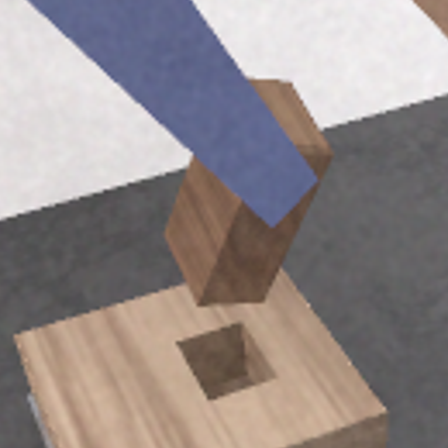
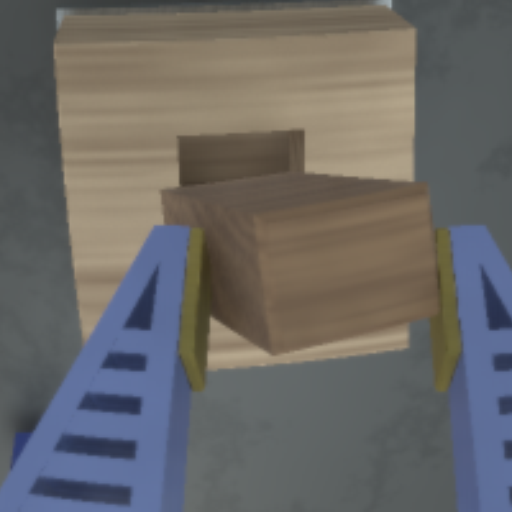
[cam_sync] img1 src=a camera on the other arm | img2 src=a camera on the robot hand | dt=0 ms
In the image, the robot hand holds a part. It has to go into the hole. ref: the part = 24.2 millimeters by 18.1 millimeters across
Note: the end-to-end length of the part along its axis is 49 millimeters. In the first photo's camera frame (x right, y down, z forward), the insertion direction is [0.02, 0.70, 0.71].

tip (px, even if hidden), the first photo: x=212, y=271
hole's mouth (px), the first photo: x=226, y=359
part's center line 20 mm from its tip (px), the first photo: x=236, y=212
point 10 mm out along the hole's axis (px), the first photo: x=222, y=330
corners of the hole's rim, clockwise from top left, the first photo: x=175, y=342, x=241, y=321, x=278, y=377, x=208, y=401
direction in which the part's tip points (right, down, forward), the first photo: [-0.37, 0.60, 0.71]
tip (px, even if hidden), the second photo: x=232, y=230
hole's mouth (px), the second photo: x=242, y=176
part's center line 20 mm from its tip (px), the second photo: x=273, y=243
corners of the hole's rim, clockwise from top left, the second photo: x=177, y=135, x=304, y=129, x=305, y=214, x=182, y=222
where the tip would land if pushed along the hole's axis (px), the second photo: x=219, y=174
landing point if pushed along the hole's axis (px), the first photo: x=222, y=348
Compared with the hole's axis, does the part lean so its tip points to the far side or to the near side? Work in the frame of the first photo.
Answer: far side
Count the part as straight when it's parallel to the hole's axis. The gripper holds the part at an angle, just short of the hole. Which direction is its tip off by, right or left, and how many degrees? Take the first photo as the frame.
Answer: Left, 22 degrees
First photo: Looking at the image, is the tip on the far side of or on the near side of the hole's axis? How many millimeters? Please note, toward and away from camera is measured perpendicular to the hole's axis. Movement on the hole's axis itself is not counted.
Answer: 4.7 mm to the far side
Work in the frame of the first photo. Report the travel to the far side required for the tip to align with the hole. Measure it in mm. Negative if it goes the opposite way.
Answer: -4.7
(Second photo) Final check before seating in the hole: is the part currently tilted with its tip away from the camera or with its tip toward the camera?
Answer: It is tilted with its tip 17° away from the camera.
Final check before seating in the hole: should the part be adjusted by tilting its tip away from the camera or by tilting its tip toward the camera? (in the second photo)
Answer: It should be adjusted by tilting its tip 17° toward the camera.
